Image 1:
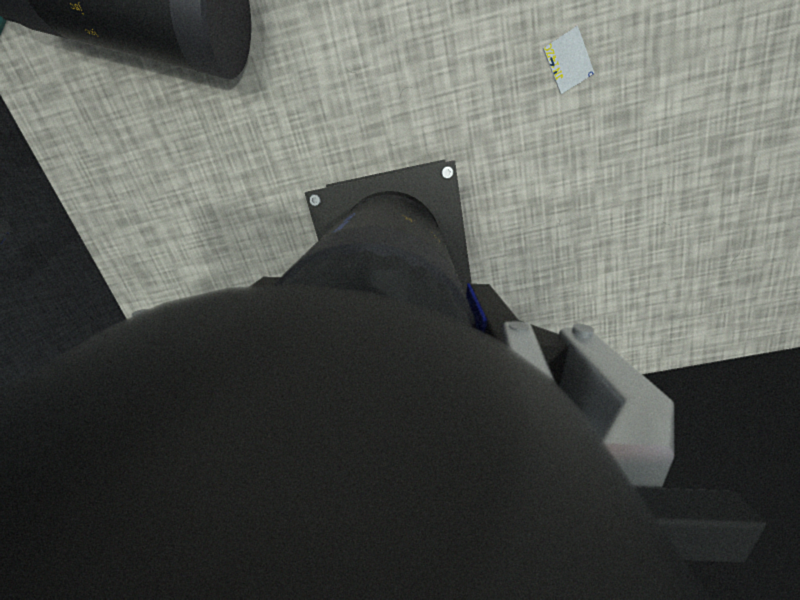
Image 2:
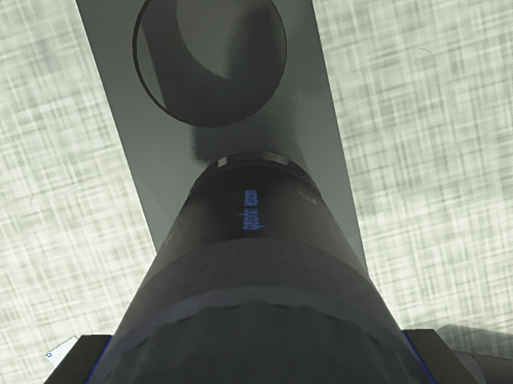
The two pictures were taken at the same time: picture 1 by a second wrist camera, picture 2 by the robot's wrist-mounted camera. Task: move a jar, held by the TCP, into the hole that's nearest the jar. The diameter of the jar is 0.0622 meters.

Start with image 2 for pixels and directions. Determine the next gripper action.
It's lined up and straight, so guide it straight in.
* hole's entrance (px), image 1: (390, 243)
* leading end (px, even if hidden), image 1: (389, 248)
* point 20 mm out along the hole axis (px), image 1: (388, 250)
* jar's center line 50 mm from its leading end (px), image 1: (383, 274)
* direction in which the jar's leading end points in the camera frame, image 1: [0.02, -0.37, 0.93]
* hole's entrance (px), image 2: (254, 221)
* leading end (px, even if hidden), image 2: (254, 231)
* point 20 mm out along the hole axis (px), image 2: (254, 235)
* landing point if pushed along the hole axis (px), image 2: (254, 221)
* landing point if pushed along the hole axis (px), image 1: (390, 242)
